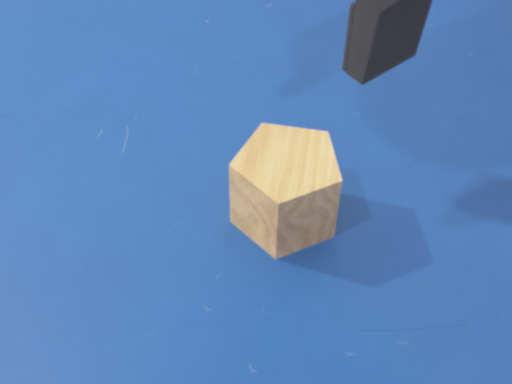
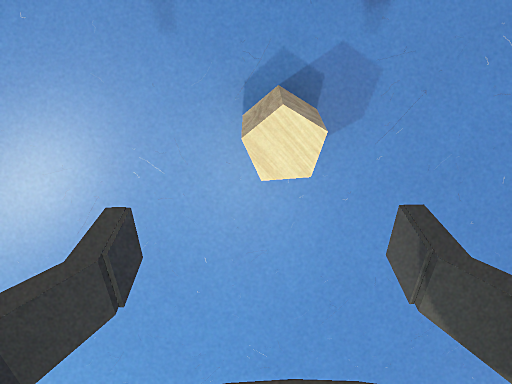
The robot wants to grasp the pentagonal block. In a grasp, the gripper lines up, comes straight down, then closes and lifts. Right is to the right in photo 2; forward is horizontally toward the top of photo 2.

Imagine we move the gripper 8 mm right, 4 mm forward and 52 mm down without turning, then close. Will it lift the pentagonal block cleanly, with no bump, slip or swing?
No.

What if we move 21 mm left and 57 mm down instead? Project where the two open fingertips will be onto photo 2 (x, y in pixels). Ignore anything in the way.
(126, 155) and (304, 154)

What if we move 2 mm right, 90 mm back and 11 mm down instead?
(182, 361) and (349, 359)

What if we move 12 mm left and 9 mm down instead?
(108, 217) and (347, 215)

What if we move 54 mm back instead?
(162, 337) and (363, 334)

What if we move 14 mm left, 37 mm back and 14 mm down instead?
(129, 280) and (327, 278)

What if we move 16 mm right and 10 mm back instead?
(191, 255) and (433, 252)
